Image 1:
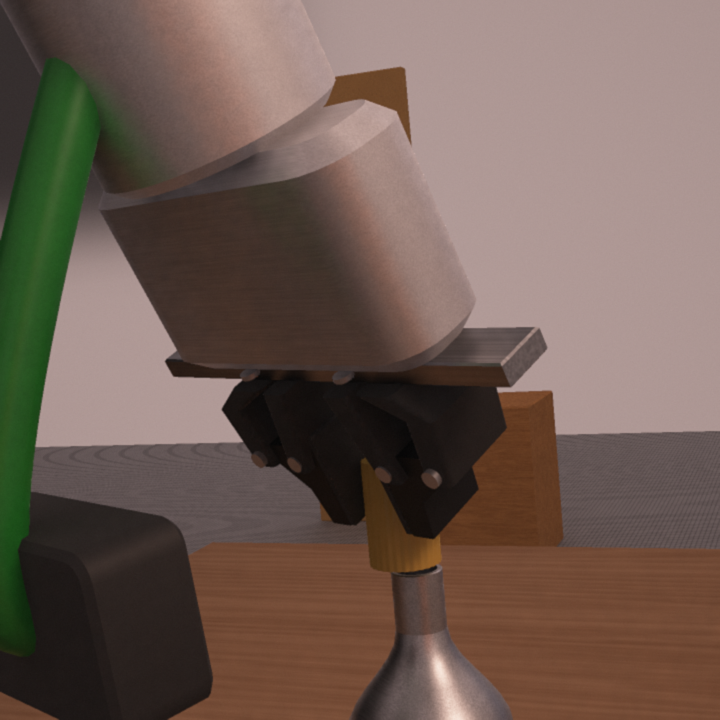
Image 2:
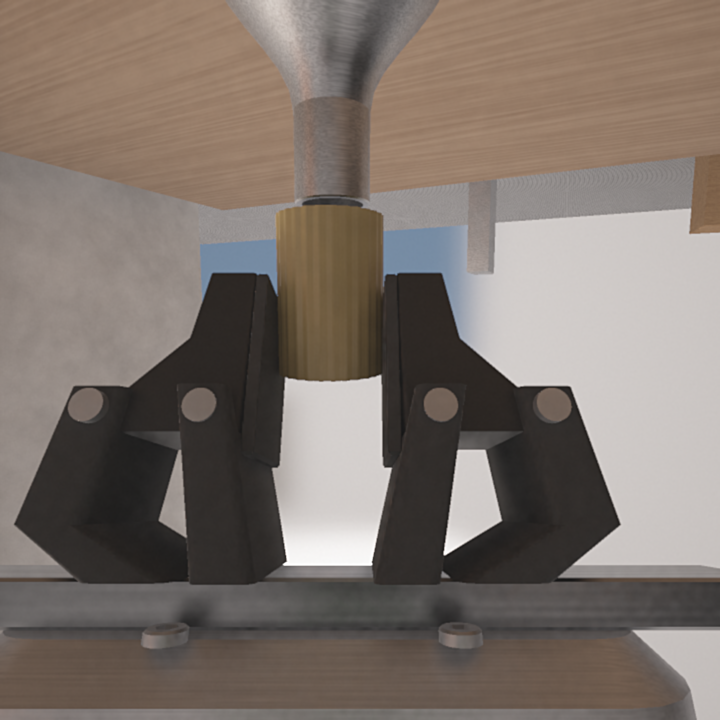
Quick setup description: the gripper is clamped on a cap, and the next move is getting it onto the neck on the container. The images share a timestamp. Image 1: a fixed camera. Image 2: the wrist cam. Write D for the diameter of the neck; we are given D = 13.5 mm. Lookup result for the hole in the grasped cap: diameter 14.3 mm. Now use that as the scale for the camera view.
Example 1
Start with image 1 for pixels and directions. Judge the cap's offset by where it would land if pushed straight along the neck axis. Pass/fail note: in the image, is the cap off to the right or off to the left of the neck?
Off to the left
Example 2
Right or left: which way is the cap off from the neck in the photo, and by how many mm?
Left, 2.6 mm
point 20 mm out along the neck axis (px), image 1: (409, 493)
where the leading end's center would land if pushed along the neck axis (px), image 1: (406, 572)
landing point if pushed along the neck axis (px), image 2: (329, 200)
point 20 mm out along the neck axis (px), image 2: (333, 316)
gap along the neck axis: 2.7 mm
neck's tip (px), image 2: (332, 205)
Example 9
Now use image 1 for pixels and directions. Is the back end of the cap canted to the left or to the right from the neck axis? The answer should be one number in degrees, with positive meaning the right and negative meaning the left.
0
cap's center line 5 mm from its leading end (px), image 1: (404, 543)
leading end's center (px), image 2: (330, 216)
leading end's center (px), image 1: (405, 562)
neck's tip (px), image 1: (416, 568)
